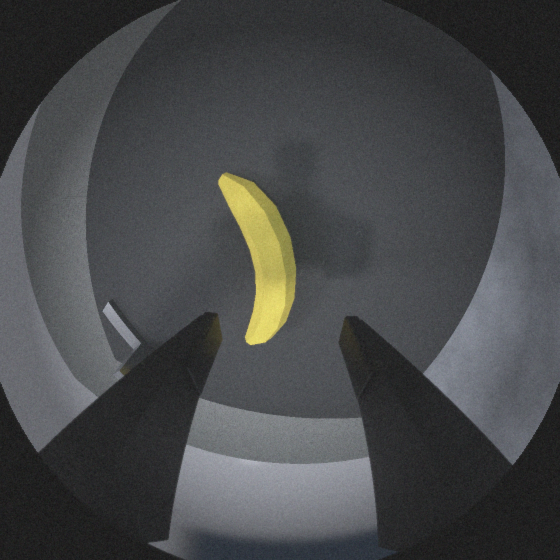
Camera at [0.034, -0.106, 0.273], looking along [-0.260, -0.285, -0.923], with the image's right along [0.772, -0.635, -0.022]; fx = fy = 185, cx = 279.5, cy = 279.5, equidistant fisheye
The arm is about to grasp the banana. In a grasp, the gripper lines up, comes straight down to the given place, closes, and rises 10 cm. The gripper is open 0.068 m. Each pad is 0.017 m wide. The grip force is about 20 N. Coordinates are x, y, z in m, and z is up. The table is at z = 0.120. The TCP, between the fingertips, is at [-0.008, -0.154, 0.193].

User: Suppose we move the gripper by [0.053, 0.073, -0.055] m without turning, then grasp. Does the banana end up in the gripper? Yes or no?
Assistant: No

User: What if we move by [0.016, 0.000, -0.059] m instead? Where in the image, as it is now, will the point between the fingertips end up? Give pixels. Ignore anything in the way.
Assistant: [297, 274]

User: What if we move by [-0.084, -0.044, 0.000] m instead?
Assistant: [238, 404]

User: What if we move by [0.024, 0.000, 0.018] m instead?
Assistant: [324, 327]

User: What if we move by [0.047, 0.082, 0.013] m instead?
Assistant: [235, 131]
